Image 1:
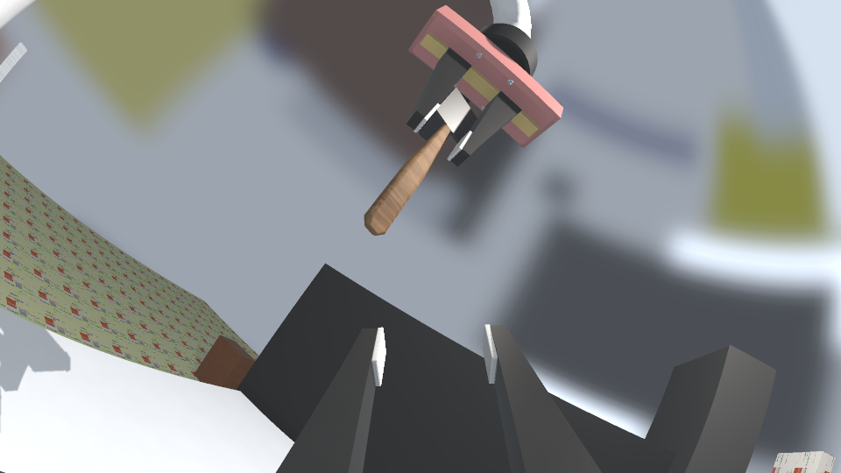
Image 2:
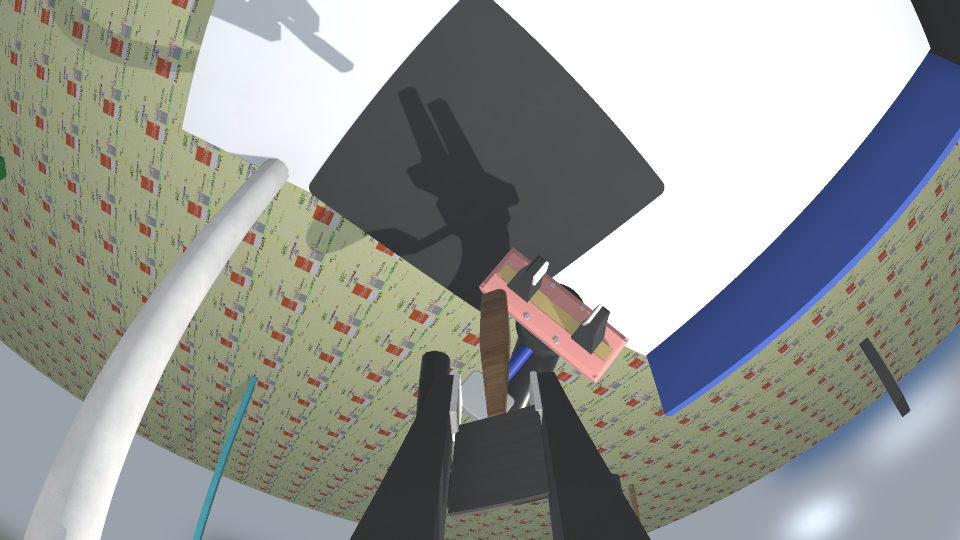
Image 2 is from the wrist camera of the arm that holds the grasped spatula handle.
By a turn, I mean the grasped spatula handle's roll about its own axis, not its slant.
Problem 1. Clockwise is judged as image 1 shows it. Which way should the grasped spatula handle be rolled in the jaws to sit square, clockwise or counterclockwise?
counterclockwise
